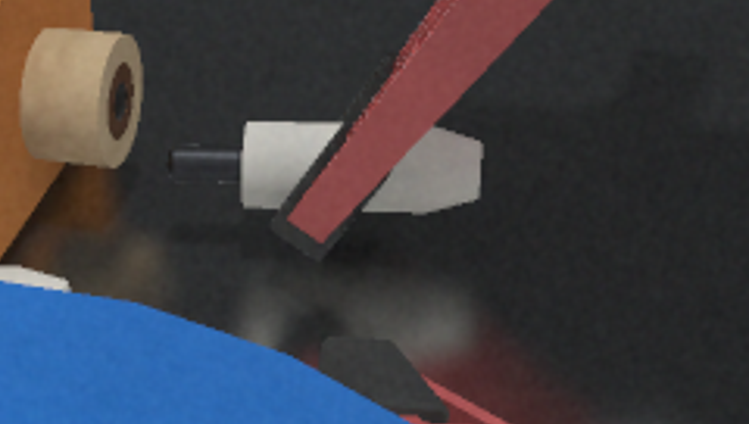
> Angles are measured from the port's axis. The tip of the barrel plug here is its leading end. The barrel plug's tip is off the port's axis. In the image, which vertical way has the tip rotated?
Down
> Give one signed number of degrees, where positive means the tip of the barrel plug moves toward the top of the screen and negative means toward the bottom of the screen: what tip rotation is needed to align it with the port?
5
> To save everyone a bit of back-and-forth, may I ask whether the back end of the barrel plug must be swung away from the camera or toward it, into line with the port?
Toward
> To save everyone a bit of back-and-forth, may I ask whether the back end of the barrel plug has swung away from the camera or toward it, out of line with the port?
Away
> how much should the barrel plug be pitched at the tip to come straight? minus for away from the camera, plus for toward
-9°
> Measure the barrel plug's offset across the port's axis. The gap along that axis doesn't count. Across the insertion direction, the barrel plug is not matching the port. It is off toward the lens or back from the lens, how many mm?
Toward the lens, 3 mm.
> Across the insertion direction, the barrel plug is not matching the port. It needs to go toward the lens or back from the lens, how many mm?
Back from the lens, 3 mm.
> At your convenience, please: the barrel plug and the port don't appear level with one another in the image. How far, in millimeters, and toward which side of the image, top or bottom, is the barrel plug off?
Toward the bottom, 8 mm
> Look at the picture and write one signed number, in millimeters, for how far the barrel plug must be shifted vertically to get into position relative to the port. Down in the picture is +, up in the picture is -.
-8 mm
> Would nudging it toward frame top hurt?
No
